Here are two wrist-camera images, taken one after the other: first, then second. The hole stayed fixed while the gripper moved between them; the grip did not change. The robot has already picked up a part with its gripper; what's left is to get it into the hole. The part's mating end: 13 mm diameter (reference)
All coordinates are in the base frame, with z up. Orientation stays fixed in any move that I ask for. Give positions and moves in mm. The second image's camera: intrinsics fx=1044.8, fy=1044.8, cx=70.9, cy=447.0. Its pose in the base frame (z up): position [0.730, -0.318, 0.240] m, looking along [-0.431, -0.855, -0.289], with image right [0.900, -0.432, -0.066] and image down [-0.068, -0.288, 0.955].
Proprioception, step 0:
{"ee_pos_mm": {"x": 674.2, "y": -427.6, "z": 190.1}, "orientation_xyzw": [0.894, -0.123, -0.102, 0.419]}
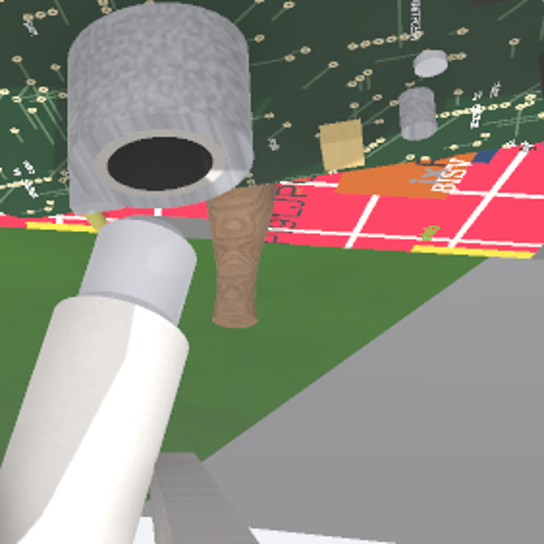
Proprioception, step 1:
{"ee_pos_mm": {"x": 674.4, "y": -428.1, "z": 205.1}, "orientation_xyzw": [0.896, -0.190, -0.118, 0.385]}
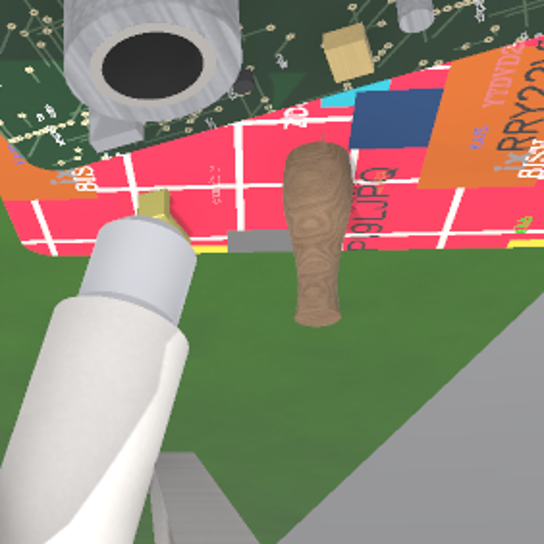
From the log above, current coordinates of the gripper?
{"x": 674.4, "y": -428.1, "z": 205.1}
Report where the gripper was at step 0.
{"x": 674.2, "y": -427.6, "z": 190.1}
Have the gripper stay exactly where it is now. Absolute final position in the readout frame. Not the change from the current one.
{"x": 674.4, "y": -428.1, "z": 205.1}
